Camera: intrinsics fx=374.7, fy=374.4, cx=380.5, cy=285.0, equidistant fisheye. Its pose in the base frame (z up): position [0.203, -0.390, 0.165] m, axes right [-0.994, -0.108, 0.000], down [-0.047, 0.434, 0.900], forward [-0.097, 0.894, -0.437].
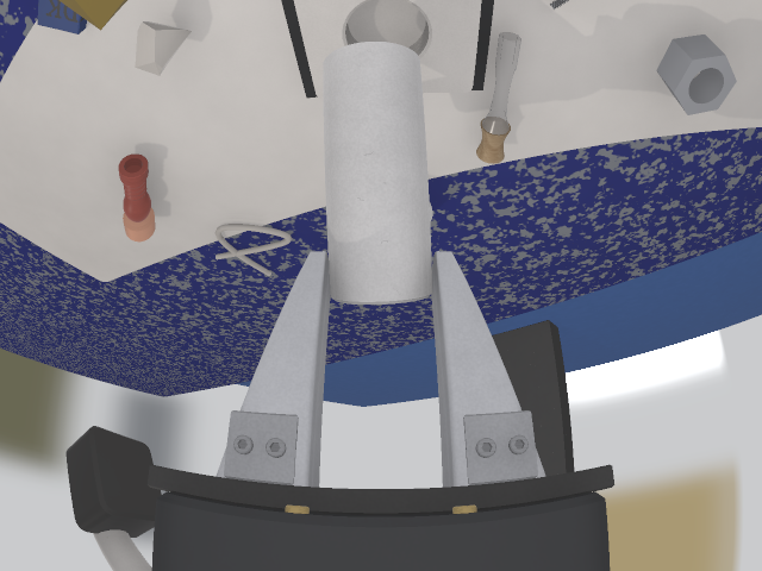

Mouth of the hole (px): (387, 35)
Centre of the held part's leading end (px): (371, 64)
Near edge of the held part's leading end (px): (372, 41)
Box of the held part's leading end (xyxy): [323, 41, 419, 83]
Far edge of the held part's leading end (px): (371, 83)
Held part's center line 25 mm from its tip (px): (374, 131)
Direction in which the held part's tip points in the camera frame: [-0.04, -0.99, -0.12]
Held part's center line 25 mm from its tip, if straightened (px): (370, 105)
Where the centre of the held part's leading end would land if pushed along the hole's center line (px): (372, 32)
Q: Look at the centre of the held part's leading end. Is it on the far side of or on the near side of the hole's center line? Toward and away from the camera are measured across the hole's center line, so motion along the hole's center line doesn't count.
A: Near side
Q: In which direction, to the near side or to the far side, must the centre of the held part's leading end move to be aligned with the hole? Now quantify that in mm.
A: 1.4 mm to the far side
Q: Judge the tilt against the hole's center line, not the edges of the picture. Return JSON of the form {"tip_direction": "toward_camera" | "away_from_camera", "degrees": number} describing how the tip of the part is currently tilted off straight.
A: {"tip_direction": "toward_camera", "degrees": 33}
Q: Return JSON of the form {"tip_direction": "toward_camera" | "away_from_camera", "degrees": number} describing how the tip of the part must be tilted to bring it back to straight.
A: {"tip_direction": "away_from_camera", "degrees": 33}
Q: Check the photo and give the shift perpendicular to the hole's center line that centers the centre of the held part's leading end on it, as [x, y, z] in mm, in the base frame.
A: [-5.8, 0.8, 0.0]
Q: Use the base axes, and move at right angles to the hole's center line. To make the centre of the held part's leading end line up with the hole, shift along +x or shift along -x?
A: -x
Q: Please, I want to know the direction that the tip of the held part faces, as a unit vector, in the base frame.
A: [0.10, -0.53, -0.84]
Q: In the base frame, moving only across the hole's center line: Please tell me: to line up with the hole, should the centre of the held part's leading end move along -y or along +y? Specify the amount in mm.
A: 0.8 mm +y
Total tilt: 33°
